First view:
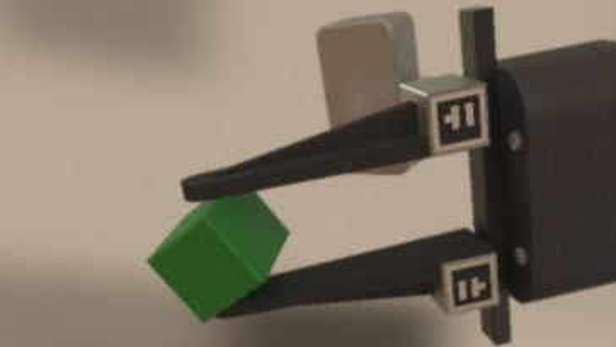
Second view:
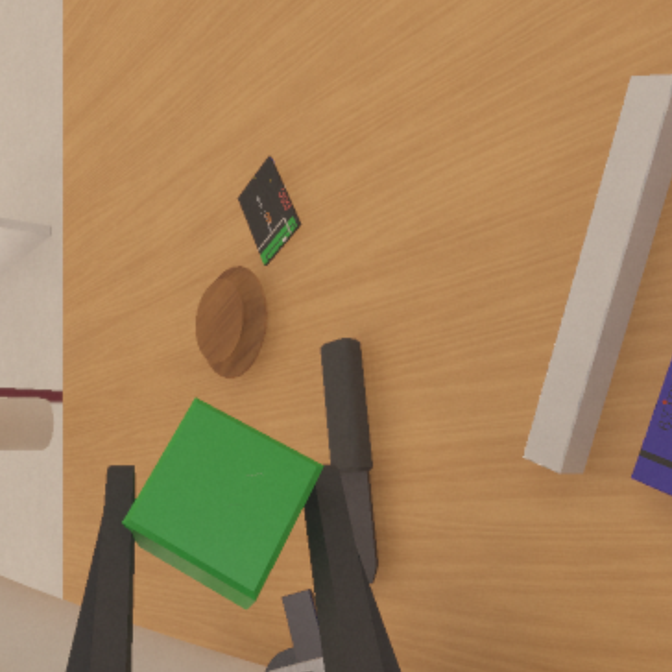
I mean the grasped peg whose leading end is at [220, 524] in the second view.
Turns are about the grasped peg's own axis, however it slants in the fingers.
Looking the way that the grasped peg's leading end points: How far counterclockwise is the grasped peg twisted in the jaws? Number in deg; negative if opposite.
-30
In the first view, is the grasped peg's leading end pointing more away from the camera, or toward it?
toward
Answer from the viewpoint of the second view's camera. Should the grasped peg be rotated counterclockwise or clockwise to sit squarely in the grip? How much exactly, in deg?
counterclockwise, 30°
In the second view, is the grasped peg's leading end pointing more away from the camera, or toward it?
away
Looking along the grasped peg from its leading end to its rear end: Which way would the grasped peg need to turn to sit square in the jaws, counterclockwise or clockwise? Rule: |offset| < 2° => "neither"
clockwise
